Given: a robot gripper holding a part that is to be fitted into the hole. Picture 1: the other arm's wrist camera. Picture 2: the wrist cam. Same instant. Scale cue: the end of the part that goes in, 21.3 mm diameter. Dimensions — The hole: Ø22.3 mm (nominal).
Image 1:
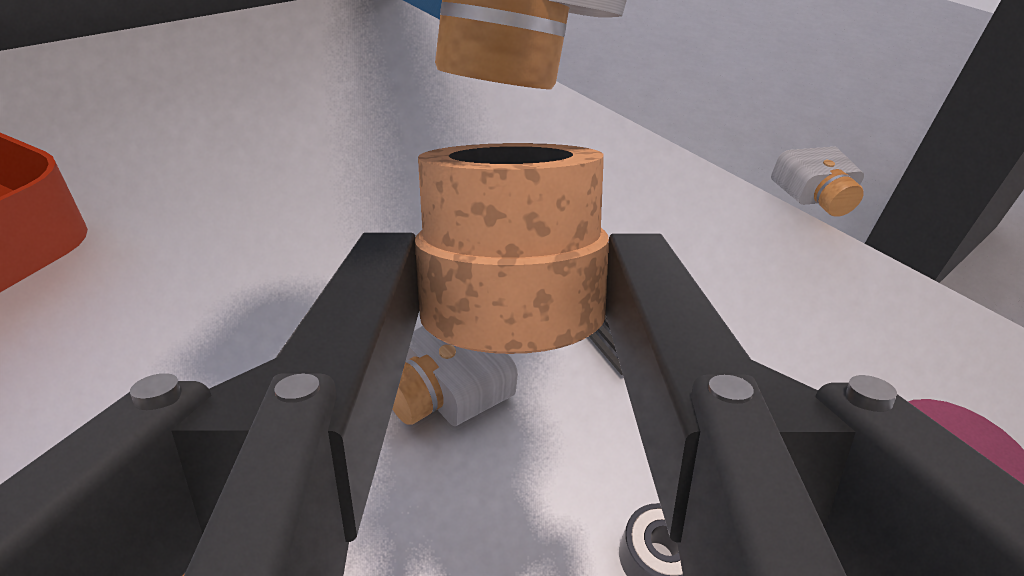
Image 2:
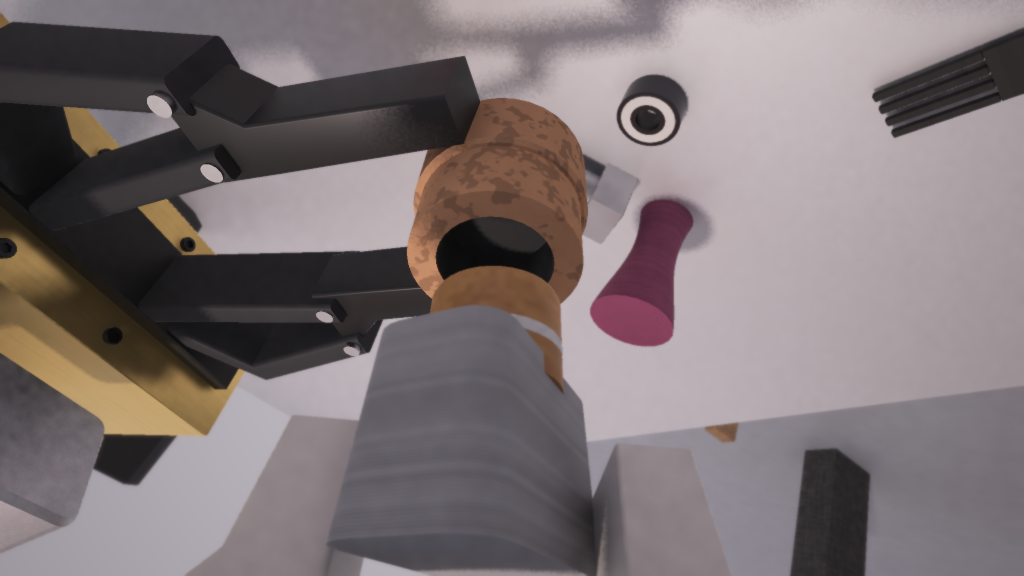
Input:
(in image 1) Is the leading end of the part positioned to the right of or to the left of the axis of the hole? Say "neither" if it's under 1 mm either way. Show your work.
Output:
Tip at (495, 79), hole at (510, 154)
Gap along the axis ≈ 12.8 mm
Pushed straight in, it lands at (496, 153)
Its miss has a component of 14.4 px left
Scale that way ≈ 5.53 px/mm
Offset = 14.4 / 5.53 = 2.6 mm
Final answer: Left
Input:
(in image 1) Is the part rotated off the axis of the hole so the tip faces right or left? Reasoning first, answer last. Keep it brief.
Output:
Tip at (495, 79)
10 mm back along its center line: (503, 17)
If it were straight, that would be at (493, 16)
The difference has a component of 10.1 px right
At about 5.89 px/mm, that's 10.1 / 5.89 = 1.7 mm
Its back end leans asin(1.7 / 10) = 10° that way, so its tip points left
Final answer: Left
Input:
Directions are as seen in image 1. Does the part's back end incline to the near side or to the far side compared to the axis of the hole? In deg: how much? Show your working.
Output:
If it were straight, the part would be seen about 89° from end-on
It's seen about 87° from end-on
Its back end leans 89 - 87 = 2° to the near side, so its tip points to the far side
Final answer: 2° to the near side
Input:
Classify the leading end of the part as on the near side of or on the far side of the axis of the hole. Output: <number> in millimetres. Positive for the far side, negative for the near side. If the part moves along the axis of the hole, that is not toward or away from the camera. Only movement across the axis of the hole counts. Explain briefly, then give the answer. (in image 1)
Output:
Image 1: tip at (495, 79), hole at (510, 154)
Image 2: tip at (496, 302), hole at (494, 264)
Let g be the gap along the axis, d the offset away from image 1's camera, and s the offset to the right in image 1
s ≈ -2.6 mm
In image 1 it looks 13.0 mm out along the axis: 0.99 g + 0.14 d = 13.0
In image 2 it looks 1.0 mm across the axis (right is positive): 0.93 d + 0.37 s = 1.0
Solving: g = 12.8 mm, d = 2.1 mm
Final answer: 2.1
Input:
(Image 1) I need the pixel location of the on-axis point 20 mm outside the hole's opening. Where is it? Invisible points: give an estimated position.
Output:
(509, 34)
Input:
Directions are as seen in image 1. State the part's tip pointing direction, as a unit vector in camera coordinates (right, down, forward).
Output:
[-0.16, 0.92, 0.35]
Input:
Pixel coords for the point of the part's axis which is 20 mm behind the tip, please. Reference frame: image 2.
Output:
(490, 417)
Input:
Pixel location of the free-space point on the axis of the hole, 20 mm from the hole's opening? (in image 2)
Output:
(485, 348)
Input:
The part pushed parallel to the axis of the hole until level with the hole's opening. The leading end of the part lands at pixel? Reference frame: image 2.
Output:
(501, 251)
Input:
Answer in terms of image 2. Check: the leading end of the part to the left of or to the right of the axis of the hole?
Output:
Right
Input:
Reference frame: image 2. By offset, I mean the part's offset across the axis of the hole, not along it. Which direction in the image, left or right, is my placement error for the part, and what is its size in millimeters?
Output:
Right, 1.0 mm
